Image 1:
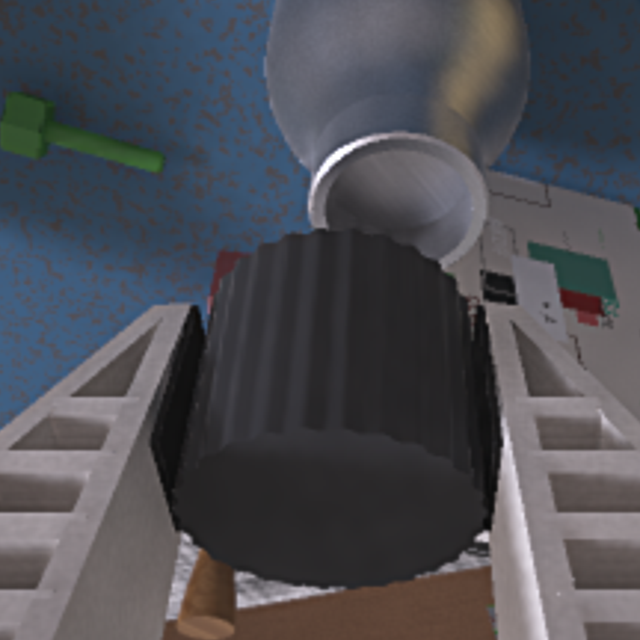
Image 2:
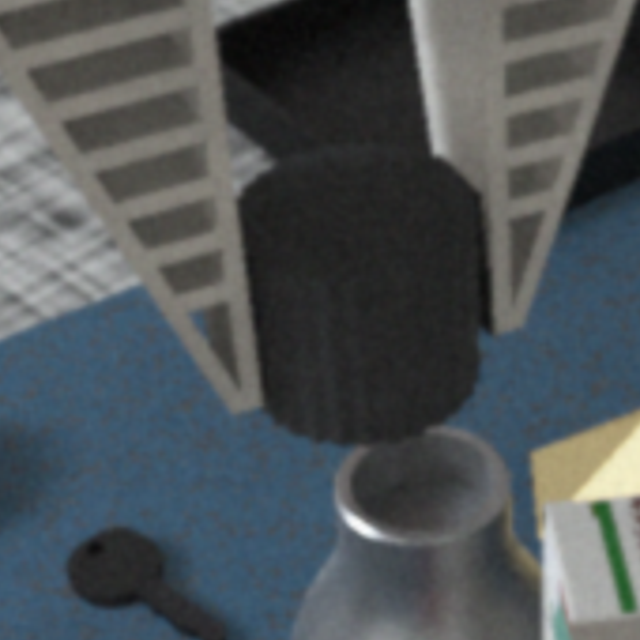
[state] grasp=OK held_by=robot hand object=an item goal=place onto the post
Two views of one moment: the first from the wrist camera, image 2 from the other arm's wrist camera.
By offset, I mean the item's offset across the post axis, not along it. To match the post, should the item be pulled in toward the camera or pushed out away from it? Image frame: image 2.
Pushed out
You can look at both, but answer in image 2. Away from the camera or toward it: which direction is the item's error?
Toward the camera.
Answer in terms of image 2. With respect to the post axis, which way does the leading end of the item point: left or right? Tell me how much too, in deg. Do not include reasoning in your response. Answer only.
0°
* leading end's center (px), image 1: [341, 329]
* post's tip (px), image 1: [398, 214]
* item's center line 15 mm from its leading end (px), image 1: [336, 420]
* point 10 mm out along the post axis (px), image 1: [399, 258]
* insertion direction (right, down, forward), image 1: [0.00, -0.77, 0.64]
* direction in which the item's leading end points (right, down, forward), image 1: [0.00, -0.77, 0.64]
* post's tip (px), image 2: [422, 480]
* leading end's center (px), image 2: [365, 370]
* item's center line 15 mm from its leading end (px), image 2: [358, 288]
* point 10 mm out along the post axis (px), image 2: [419, 431]
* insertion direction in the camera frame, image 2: [0.04, 0.72, 0.69]
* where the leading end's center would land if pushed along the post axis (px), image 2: [375, 493]
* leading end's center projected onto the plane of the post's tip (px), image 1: [348, 211]
